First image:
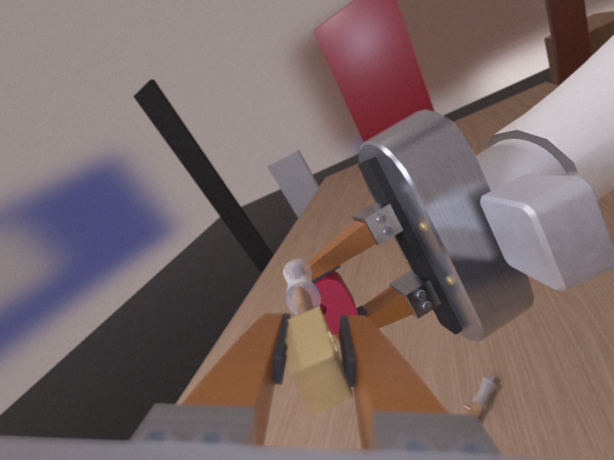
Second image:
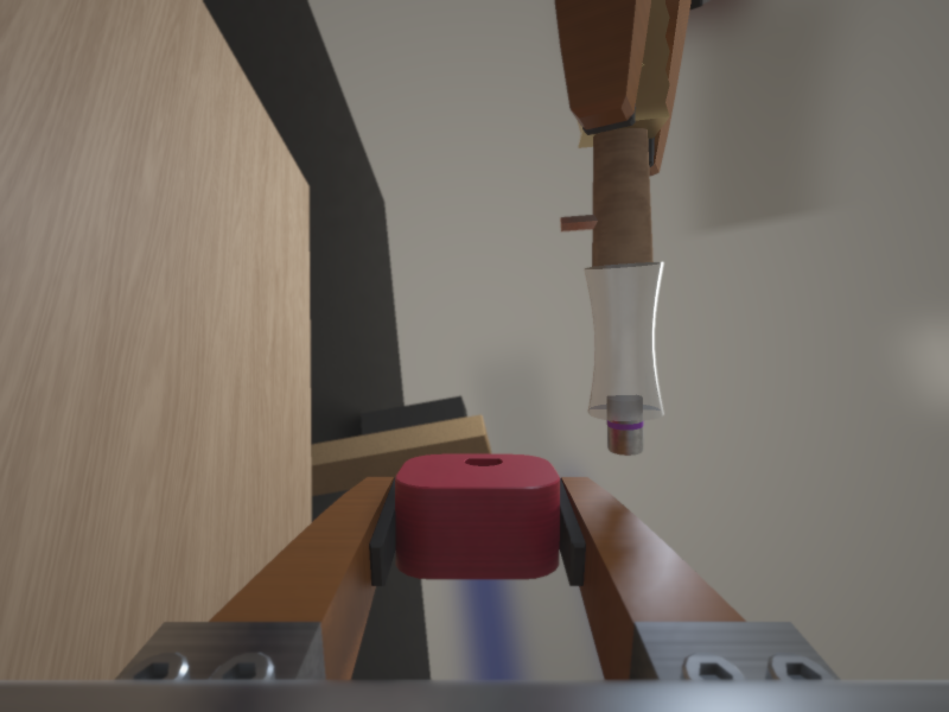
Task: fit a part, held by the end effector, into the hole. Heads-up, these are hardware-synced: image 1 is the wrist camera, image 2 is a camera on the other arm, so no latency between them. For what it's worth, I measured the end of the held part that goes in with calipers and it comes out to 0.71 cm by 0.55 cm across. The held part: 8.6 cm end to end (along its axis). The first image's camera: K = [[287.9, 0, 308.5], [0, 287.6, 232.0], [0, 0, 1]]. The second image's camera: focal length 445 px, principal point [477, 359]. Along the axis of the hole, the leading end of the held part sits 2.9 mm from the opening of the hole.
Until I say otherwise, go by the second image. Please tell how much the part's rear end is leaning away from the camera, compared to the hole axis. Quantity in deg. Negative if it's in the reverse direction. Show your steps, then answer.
Leading end at [625, 449]
50 mm back along its center line: [621, 199]
If it were straight, that would be at [627, 207]
The difference has a component of 11.1 px toward the camera
At about 1.82 px/mm, that's 11.1 / 1.82 = 6.1 mm
Its rear end leans asin(6.1 / 50) = 7° that way, so its leading end points away from the camera
Final answer: -7
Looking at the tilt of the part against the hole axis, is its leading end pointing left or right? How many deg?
Right, 2°
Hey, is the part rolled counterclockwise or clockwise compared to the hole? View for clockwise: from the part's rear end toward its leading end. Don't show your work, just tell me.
Clockwise
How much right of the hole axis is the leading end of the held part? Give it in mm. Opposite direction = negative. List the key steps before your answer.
Leading end at [625, 449], hole at [483, 461]
Gap along the axis ≈ 2.9 mm
Pushed straight in, it lands at [625, 463]
Its miss has a component of 141.9 px right
Scale that way ≈ 4.83 px/mm
Offset = 141.9 / 4.83 = 29.4 mm
Final answer: 29.4
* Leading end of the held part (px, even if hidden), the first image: [296, 267]
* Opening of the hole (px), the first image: [320, 310]
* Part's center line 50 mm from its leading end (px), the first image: [306, 314]
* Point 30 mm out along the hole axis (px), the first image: [321, 342]
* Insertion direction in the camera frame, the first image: [0.02, -0.22, 0.97]
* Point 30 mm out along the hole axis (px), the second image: [483, 319]
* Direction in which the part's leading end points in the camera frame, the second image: [0.06, 0.99, 0.13]
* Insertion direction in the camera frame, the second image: [0.00, 1.00, 0.02]
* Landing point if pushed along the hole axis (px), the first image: [296, 265]
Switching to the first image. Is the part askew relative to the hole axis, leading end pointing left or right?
Left
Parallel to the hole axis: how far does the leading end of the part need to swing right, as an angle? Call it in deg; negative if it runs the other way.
7
